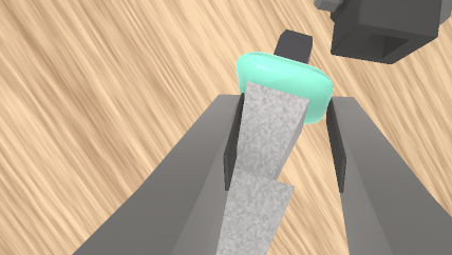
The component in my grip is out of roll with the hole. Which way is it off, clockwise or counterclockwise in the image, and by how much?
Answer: Counterclockwise, by 7°.
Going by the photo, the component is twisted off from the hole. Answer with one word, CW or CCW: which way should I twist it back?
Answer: CW
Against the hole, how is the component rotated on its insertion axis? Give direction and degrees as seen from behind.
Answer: Anticlockwise 7°
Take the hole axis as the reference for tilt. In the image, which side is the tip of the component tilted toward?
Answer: Right
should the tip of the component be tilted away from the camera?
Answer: no
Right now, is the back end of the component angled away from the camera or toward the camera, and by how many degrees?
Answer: Toward the camera, 16 degrees
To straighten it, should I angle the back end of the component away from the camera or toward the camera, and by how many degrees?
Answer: Away from the camera, 16 degrees
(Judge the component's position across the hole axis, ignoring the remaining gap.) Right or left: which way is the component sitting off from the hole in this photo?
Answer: left
